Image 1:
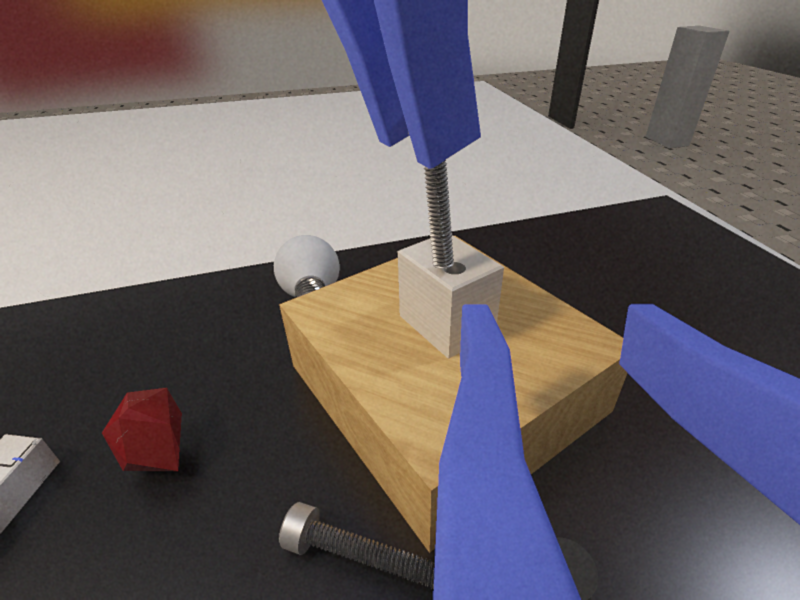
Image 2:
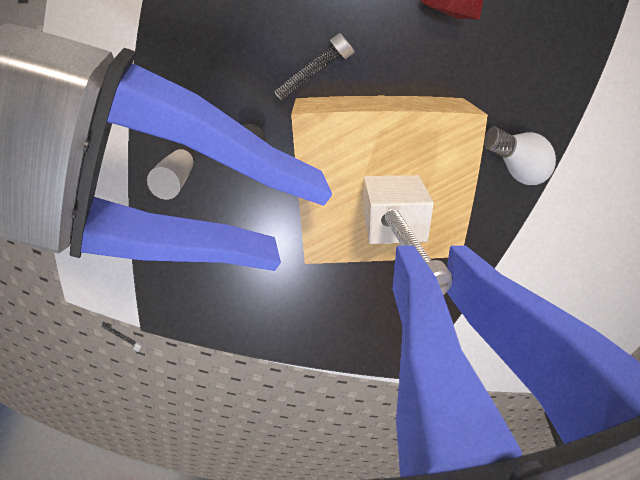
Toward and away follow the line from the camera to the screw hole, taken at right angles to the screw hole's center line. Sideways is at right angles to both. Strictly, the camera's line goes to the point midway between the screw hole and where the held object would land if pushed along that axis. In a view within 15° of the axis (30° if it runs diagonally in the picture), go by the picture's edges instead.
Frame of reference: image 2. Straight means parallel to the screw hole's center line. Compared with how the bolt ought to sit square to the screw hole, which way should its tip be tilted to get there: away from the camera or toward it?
Away from the camera
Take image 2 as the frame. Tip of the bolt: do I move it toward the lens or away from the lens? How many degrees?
Away from the lens, 4°
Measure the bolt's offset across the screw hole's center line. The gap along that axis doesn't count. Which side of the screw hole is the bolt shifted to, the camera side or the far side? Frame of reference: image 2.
The camera side, 4.6 mm.
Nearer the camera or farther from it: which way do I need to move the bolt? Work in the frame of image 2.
Farther from it.
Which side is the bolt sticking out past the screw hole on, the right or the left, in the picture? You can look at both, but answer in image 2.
right
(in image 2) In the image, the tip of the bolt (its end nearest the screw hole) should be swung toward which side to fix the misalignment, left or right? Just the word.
right
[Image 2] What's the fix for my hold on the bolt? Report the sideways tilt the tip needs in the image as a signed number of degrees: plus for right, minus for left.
10°
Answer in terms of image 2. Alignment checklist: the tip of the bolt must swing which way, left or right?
right
